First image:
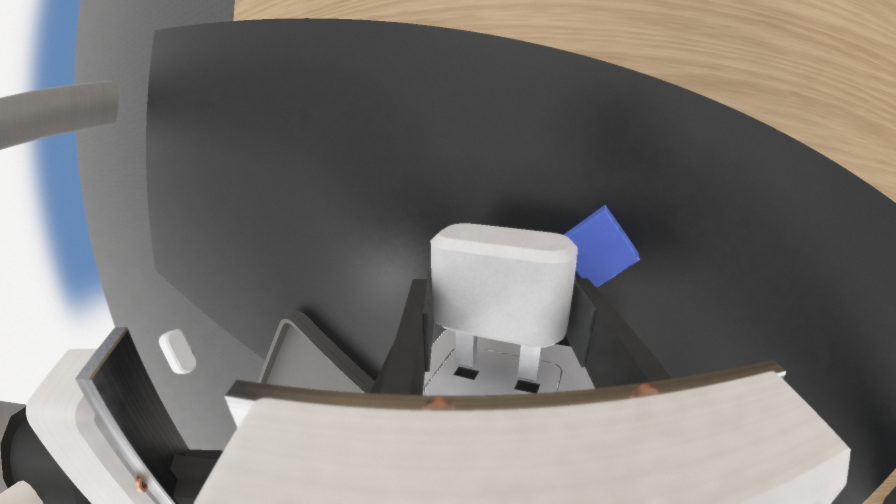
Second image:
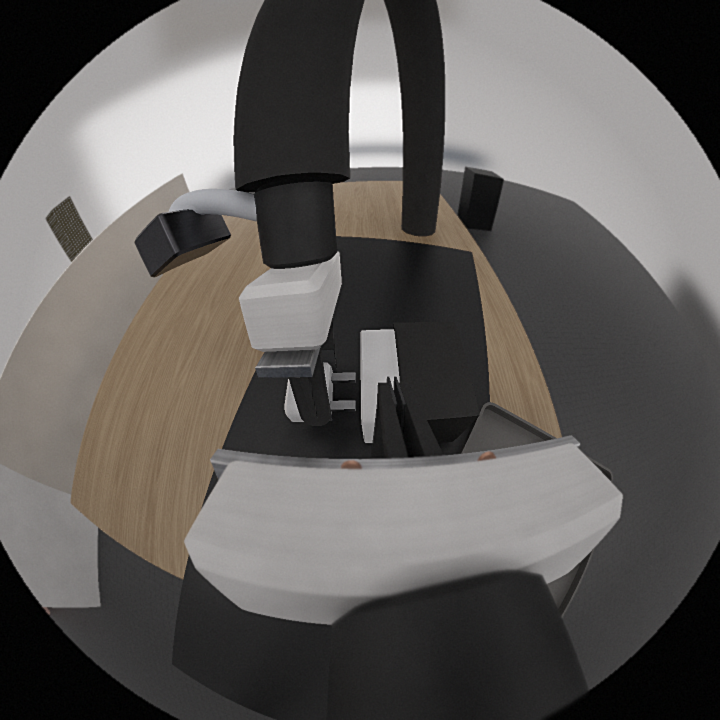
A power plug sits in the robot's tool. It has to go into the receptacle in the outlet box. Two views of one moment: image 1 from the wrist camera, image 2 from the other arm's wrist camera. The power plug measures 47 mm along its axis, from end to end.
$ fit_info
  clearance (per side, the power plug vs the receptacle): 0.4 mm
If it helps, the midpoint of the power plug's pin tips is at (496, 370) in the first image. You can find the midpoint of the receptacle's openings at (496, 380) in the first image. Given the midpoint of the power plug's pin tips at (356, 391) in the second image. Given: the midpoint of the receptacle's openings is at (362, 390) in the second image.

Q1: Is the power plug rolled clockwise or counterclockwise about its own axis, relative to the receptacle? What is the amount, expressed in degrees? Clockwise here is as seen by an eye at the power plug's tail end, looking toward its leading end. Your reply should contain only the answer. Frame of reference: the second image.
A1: 0.0°
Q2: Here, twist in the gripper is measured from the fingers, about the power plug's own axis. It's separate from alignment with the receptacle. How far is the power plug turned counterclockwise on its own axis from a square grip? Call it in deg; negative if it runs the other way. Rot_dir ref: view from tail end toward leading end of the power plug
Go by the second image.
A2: -22.7
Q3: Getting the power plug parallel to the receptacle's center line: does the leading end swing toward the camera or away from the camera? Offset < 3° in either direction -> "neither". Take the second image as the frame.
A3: neither
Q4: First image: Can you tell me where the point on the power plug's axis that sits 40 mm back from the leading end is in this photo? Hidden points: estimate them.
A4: (503, 259)
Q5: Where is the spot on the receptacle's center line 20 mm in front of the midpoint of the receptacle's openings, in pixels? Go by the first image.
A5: (500, 330)
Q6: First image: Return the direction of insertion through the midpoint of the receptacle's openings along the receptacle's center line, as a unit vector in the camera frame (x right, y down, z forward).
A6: [0.00, 0.95, 0.31]
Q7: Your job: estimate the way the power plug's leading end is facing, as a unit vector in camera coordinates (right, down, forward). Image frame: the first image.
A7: [0.00, 0.95, 0.31]
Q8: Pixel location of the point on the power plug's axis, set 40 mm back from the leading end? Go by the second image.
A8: (300, 392)
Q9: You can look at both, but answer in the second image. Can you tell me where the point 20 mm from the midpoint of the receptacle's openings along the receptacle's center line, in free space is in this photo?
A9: (333, 391)
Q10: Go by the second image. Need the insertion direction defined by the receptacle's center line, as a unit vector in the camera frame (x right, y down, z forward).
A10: [1.00, -0.03, -0.04]
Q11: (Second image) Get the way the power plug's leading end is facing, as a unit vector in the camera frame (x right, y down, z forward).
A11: [1.00, -0.03, -0.03]
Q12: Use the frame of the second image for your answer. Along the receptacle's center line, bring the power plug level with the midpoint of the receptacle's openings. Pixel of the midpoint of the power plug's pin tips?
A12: (362, 391)
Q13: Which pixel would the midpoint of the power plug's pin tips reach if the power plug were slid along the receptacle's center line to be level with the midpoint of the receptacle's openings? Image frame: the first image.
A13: (495, 379)
